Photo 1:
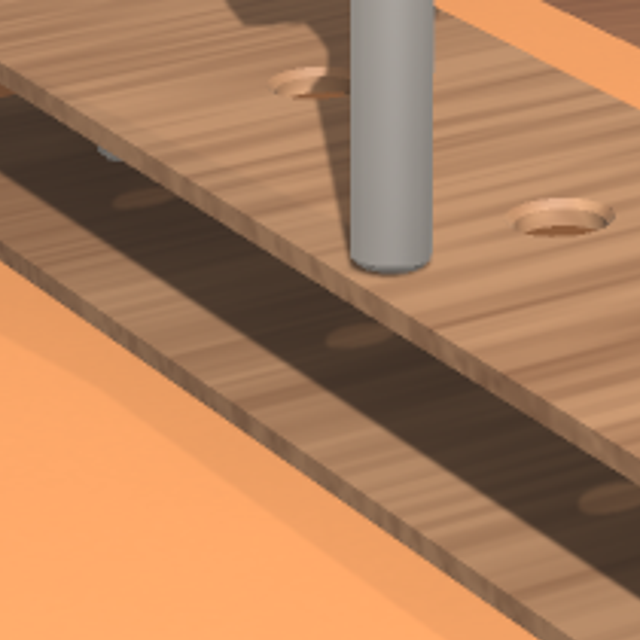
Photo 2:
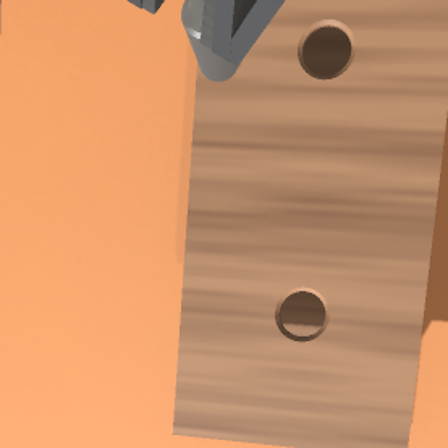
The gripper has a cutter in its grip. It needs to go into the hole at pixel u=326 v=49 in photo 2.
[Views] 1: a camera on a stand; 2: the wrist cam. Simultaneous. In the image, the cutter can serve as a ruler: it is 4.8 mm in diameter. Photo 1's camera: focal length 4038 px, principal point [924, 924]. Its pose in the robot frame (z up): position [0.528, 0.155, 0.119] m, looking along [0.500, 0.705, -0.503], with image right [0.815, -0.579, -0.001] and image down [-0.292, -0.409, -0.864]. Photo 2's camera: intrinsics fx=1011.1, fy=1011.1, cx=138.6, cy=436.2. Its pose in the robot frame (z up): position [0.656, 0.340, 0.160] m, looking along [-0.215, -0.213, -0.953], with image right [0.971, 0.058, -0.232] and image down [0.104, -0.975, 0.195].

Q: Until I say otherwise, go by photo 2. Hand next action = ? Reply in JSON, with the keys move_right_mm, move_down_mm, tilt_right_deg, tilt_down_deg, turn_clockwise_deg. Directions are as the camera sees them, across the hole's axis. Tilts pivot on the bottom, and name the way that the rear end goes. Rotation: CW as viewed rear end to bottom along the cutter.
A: {"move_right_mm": 12.8, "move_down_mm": -1.0, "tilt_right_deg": -6, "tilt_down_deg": 2, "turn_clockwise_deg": 0}
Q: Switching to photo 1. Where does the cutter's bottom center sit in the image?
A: [391, 263]
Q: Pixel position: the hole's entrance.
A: [559, 217]
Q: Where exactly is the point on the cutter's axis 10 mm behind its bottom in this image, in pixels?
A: [391, 97]
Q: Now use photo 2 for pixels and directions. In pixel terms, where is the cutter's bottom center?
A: [219, 62]
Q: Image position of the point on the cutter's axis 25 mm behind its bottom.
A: [205, 12]
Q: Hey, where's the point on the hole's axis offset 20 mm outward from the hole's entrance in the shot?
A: [315, 15]
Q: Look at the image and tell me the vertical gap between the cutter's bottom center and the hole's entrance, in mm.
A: 0 mm
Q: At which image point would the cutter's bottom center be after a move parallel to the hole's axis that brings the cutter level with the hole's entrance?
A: [219, 62]
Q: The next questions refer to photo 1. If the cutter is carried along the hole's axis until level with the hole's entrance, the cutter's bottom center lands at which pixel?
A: [391, 269]
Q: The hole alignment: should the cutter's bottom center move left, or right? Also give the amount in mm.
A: right, 10 mm
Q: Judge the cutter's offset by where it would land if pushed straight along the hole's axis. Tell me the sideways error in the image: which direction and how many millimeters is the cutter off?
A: Left, 10 mm
